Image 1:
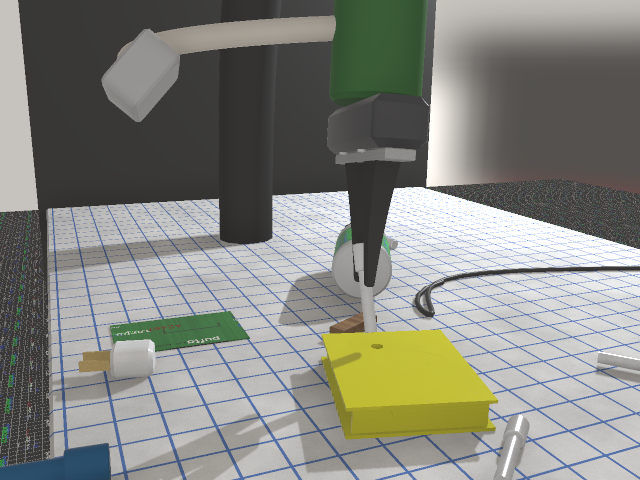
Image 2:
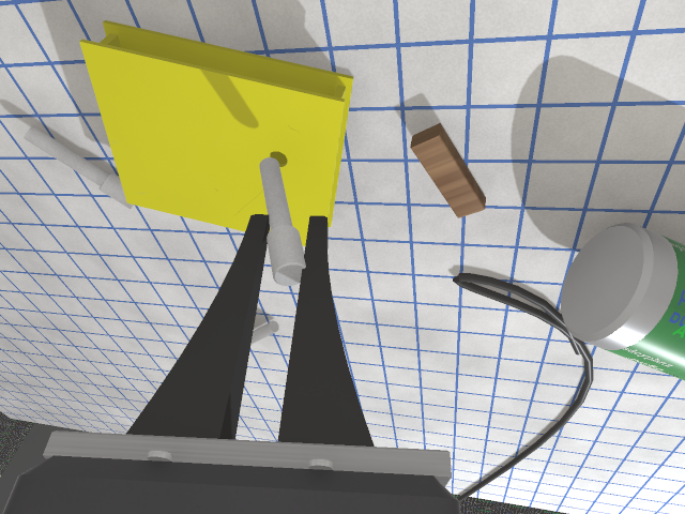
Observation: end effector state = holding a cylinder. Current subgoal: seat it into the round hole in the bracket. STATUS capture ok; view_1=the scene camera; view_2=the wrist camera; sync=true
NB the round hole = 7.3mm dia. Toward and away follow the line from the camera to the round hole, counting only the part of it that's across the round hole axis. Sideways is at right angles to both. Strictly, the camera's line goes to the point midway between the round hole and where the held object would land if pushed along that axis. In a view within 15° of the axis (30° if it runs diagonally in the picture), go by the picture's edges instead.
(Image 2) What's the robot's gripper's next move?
Swing the cylinder's rear end 22° left and 12° away from the camera, pivoting on its tip. Move the cylinder 1.8 mm right and 3.6 mm away from the camera. Then push it straight in.
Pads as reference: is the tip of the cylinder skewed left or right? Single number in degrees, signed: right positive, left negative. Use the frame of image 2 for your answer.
-16
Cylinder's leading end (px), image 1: (371, 332)
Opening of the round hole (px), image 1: (377, 346)
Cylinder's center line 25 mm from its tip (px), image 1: (366, 289)
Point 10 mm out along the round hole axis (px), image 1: (377, 330)
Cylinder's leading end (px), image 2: (269, 165)
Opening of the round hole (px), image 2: (278, 159)
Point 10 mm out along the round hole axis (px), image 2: (270, 175)
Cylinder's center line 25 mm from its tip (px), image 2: (278, 212)
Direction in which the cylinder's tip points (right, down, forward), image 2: [-0.22, -0.73, 0.65]
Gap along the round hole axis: 9.2 mm
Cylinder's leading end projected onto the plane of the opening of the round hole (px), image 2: (276, 150)
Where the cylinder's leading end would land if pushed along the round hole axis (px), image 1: (370, 346)
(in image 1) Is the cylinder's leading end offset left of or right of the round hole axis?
Left
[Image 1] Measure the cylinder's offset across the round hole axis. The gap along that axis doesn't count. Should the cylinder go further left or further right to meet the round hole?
right
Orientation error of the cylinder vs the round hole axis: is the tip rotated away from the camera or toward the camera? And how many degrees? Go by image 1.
23° toward
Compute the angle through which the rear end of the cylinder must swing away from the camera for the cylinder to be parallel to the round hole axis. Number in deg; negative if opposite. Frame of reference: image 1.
-23
